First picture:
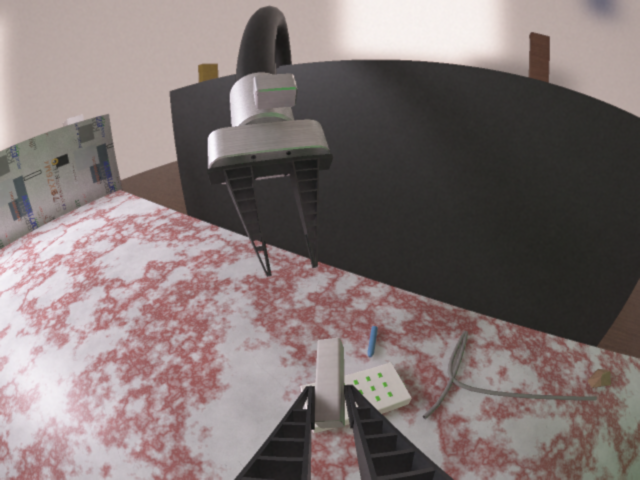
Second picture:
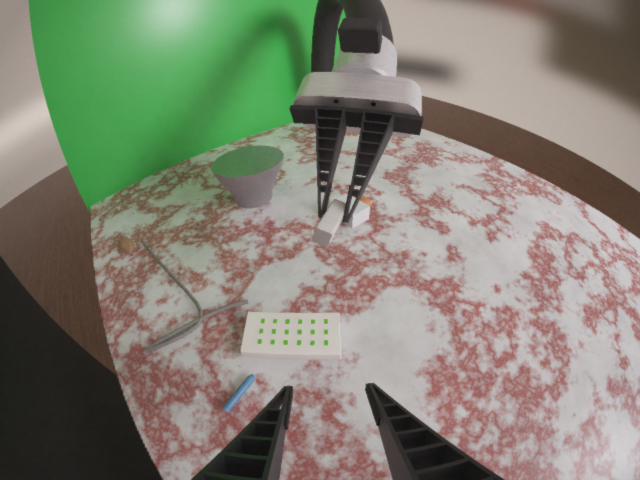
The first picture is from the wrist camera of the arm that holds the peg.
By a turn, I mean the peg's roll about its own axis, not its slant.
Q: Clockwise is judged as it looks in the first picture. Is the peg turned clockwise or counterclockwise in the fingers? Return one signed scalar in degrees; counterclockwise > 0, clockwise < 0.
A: 14.5
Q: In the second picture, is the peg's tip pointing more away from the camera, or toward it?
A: toward
